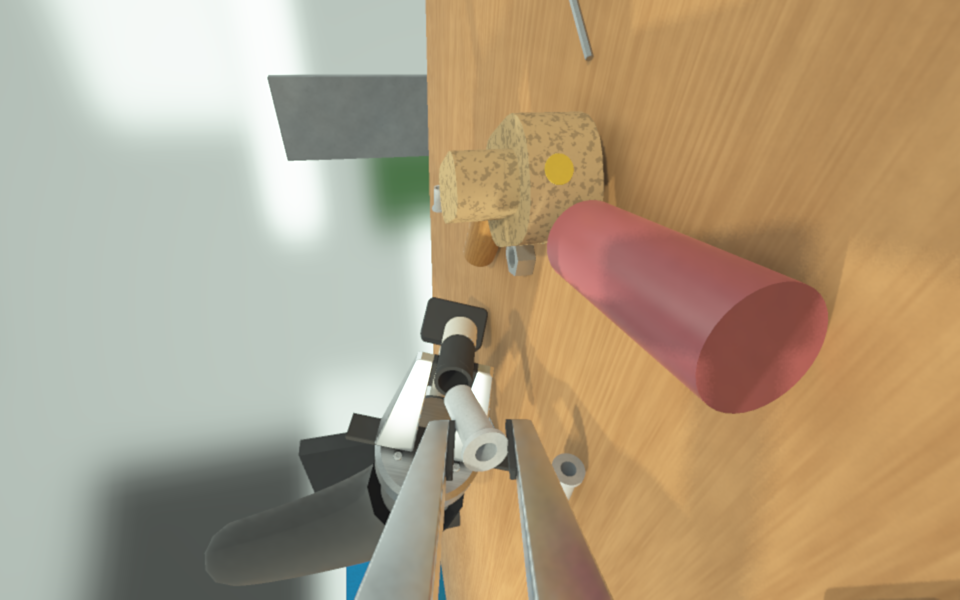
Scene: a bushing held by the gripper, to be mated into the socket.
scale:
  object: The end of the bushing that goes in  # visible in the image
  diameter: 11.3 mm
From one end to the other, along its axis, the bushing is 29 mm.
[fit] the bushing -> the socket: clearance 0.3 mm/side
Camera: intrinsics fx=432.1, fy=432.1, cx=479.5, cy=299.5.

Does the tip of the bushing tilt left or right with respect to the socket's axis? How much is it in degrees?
21.2° left
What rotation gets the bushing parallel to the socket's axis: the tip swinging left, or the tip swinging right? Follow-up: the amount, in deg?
21.2° right
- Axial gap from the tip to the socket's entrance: 7.5 mm
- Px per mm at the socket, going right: 2.6
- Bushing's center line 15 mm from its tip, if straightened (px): [455, 427]
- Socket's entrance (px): [453, 382]
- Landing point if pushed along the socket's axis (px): [460, 385]
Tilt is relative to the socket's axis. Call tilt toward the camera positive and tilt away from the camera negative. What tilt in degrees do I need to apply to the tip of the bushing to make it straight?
+5.5°
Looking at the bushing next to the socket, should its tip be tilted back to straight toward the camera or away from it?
Its tip should be tilted back toward the camera.
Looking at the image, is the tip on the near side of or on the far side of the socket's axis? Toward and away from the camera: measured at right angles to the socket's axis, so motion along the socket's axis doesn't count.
Far side
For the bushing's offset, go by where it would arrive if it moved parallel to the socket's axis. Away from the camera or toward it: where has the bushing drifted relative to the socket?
Away from it
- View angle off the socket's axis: 38.3°
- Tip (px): [459, 398]
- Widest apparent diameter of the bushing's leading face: 31 px
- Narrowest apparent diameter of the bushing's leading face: 24 px
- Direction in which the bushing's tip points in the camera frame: [-0.33, -0.39, 0.86]
